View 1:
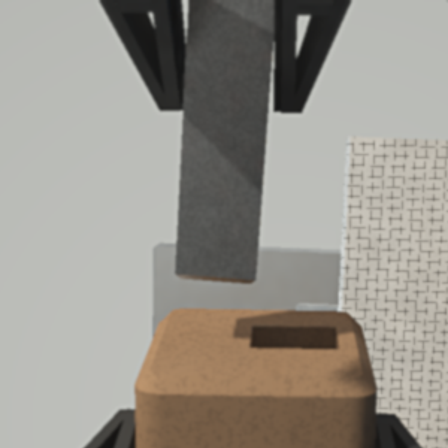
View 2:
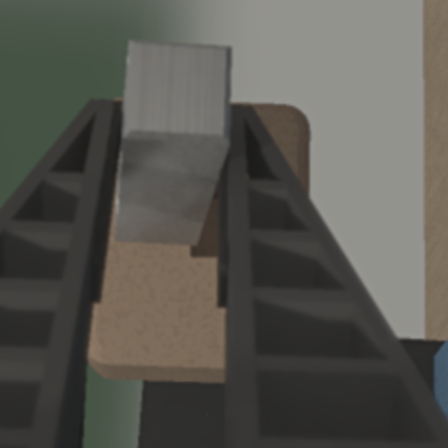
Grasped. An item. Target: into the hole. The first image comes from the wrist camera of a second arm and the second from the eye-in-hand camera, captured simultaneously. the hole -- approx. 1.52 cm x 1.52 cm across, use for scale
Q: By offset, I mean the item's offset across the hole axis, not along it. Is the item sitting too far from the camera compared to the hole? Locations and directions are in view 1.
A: No

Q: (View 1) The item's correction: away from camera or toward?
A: Away from the camera.

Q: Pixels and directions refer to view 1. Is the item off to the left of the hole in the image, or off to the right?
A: It's off to the left.

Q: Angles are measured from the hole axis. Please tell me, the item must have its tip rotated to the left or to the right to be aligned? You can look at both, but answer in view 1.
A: To the right.

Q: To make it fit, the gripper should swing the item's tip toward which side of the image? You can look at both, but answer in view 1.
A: Right
